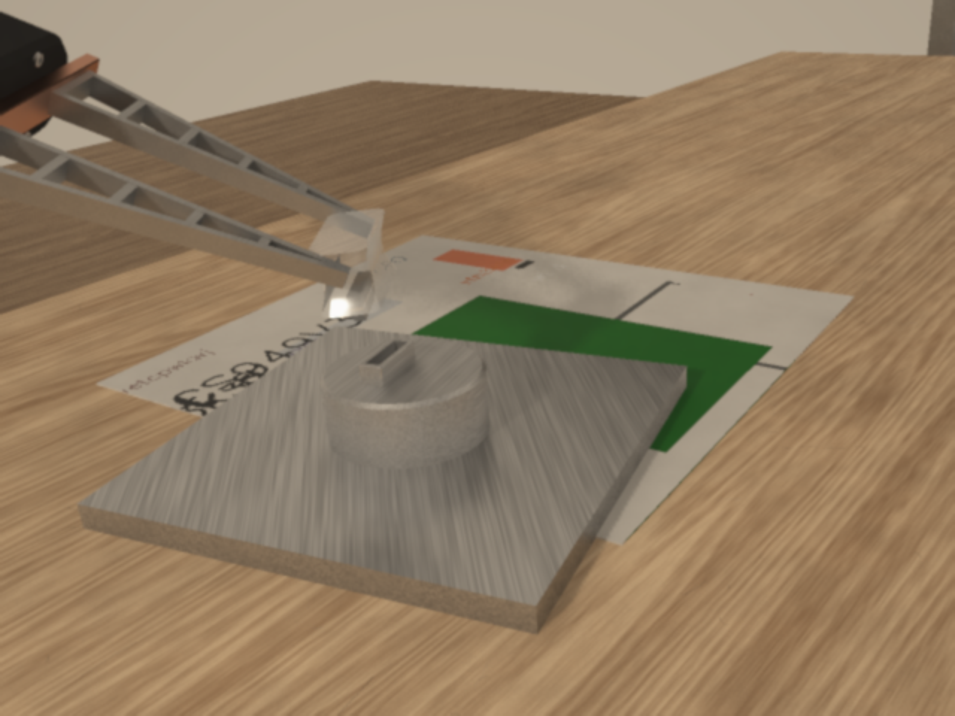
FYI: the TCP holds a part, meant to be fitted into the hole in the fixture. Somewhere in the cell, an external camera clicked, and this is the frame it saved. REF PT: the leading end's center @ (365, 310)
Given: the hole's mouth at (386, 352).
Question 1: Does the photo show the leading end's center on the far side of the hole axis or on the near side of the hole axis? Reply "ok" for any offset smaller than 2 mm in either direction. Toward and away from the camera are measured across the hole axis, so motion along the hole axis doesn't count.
ok
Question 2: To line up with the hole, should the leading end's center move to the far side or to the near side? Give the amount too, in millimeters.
0.0 mm
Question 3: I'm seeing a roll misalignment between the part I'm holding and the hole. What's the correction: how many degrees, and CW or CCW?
18° CW
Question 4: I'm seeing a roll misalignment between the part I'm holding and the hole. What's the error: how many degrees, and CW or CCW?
18° CCW
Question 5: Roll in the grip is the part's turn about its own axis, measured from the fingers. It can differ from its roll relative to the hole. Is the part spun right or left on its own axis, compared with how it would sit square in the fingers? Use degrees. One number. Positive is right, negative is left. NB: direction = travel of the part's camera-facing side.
0
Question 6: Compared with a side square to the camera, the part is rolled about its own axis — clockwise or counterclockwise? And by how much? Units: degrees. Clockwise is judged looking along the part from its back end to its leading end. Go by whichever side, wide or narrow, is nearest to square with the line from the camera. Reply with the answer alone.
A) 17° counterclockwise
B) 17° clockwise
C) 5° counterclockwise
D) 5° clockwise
B
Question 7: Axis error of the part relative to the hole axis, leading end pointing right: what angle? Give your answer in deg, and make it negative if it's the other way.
6
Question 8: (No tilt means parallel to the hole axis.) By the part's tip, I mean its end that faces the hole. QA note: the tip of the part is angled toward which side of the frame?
Right
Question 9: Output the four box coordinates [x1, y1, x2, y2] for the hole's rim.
[365, 340, 407, 365]
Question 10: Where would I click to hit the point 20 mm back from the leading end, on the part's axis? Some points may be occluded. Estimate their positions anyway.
(353, 260)
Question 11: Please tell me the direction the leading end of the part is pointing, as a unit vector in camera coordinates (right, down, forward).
[0.16, 0.87, 0.47]
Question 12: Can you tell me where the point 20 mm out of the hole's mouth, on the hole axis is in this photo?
(381, 302)
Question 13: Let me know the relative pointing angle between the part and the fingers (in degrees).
60
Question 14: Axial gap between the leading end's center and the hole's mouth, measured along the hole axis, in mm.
17.4 mm
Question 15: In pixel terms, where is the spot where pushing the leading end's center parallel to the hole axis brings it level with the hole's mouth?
(370, 354)
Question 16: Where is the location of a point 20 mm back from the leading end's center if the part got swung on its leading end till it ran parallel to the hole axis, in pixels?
(359, 258)
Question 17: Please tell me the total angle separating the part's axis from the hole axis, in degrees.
7
